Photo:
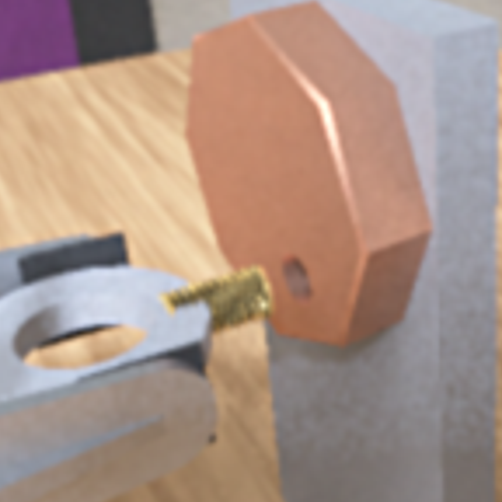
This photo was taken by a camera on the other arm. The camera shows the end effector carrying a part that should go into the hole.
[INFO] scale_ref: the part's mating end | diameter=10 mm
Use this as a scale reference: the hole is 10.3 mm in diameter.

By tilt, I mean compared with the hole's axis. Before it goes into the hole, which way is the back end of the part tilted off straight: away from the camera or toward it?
The back end is tilted 6.5° away from the camera.

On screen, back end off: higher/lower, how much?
Higher, 3.9°

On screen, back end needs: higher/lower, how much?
Lower, 3.9°

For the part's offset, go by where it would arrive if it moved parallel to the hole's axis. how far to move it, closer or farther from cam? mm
farther, 9.0 mm
